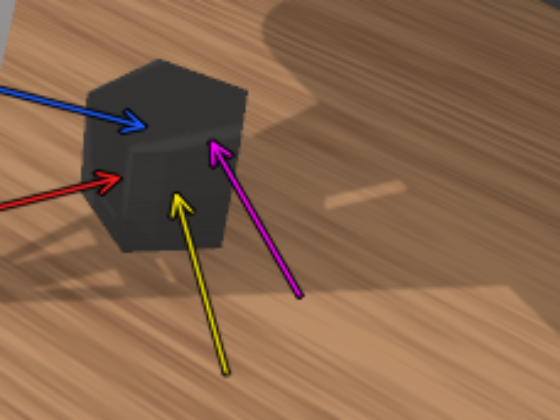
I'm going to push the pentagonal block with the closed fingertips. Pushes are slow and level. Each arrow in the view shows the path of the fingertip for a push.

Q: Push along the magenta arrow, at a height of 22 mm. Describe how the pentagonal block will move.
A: It slides, and turns counterclockwise by about 25° (seen from above).
